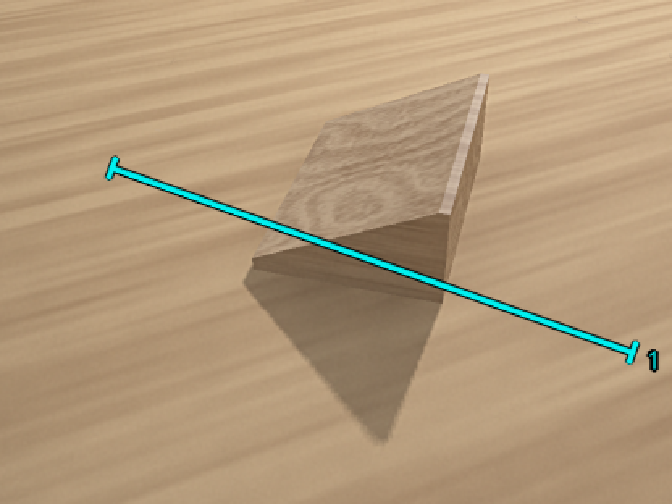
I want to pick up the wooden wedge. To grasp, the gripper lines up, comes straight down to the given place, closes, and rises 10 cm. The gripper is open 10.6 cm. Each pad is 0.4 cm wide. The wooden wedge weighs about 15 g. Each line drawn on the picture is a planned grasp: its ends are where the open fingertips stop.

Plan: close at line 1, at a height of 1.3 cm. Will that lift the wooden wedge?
No
